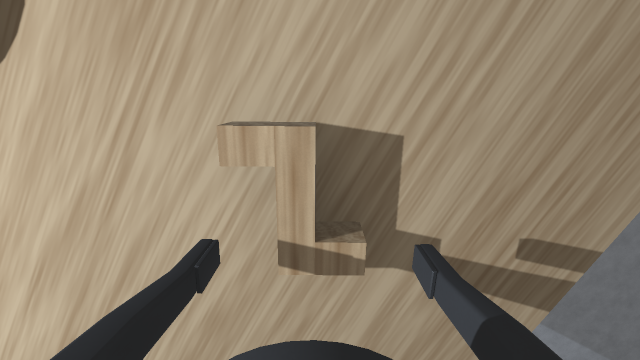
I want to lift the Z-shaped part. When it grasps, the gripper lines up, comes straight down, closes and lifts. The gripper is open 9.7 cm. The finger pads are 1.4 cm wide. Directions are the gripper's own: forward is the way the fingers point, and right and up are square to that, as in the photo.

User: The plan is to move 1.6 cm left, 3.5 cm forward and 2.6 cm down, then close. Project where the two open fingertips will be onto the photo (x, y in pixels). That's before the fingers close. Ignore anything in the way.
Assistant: [216, 260] and [367, 263]

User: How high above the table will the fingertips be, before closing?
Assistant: 0.6 cm

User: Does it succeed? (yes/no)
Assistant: no

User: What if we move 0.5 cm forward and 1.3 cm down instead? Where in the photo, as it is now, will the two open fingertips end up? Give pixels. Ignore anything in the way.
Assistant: [224, 269] and [407, 273]

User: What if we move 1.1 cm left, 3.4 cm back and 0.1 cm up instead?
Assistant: [162, 294] and [412, 299]

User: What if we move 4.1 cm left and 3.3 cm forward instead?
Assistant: [171, 222] and [330, 226]

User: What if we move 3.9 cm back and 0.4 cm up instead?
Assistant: [183, 296] and [446, 301]
